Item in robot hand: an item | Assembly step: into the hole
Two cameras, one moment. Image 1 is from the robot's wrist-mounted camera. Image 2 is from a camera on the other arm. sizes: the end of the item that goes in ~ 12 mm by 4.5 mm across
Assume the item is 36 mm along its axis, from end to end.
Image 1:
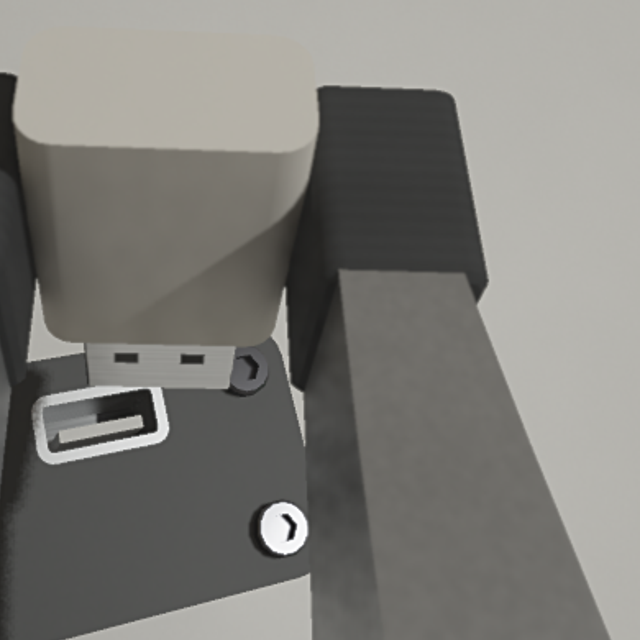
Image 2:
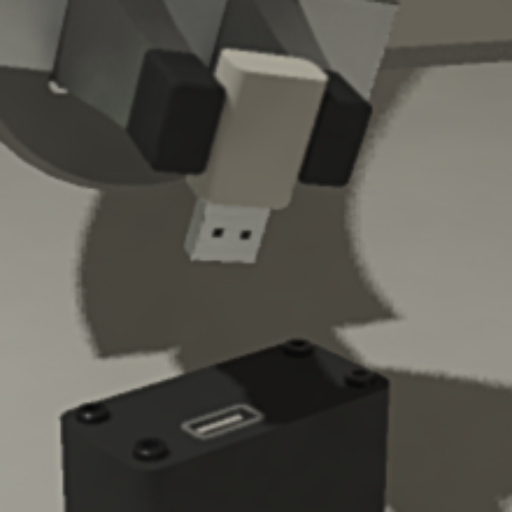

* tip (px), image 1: (159, 364)
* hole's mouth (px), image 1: (101, 419)
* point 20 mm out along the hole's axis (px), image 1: (132, 381)
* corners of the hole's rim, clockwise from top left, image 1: (41, 407), (150, 386), (159, 432), (48, 454)
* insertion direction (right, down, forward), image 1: [-0.26, 0.40, 0.88]
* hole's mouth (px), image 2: (223, 421)
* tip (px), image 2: (218, 256)
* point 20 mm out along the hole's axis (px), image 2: (222, 318)
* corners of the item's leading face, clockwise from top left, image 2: (182, 247), (244, 251), (254, 264), (191, 260)
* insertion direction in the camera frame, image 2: [-0.01, 0.94, 0.35]
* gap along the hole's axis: 31.4 mm
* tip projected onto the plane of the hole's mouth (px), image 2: (219, 419)
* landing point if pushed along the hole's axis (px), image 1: (103, 428)
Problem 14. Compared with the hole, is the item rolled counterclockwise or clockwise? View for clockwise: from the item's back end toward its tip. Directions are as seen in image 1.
clockwise
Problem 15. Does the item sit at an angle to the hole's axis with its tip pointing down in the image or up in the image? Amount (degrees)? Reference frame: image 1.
12° down
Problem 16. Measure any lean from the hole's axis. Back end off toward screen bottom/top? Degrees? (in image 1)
Toward screen top, 12°
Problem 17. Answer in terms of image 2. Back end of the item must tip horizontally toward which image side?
Left
